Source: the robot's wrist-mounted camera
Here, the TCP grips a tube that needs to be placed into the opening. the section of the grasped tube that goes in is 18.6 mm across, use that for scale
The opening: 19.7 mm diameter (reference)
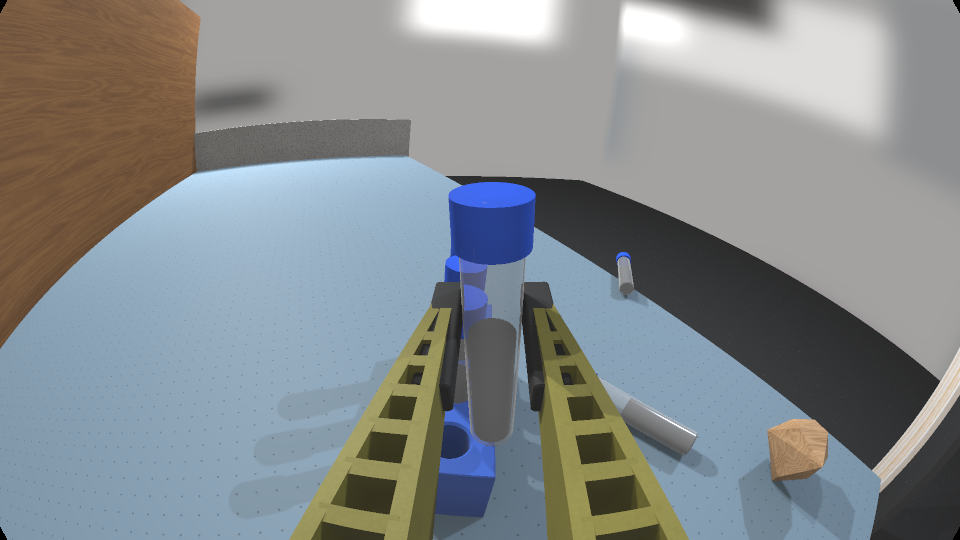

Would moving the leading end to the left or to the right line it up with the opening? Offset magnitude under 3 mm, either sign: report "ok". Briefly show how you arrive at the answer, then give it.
Leading end at x=491, y=429, opening at x=449, y=439
Gap along the axis ≈ 11.1 mm
Pushed straight in, it lands at x=488, y=443
Its miss has a component of 39.5 px to the right
Scale that way ≈ 2.18 px/mm
Offset = 39.5 / 2.18 = 18.1 mm
Answer: Left
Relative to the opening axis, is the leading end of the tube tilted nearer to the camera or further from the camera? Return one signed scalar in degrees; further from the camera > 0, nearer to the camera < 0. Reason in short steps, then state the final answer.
If it were straight, the tube would be seen about 38° from end-on
It's seen about 33° from end-on
Its back end leans 38 - 33 = 5° nearer to the camera, so its leading end points further from the camera
Answer: 5
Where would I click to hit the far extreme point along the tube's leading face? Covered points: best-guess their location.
x=492, y=414
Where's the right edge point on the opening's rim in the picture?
x=470, y=443
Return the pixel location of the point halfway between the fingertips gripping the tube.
x=492, y=294
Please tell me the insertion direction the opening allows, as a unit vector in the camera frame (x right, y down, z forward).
[-0.10, 0.89, 0.44]
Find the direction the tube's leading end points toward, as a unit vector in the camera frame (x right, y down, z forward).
[0.02, 0.86, 0.50]
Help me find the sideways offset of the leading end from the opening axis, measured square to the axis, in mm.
18.1
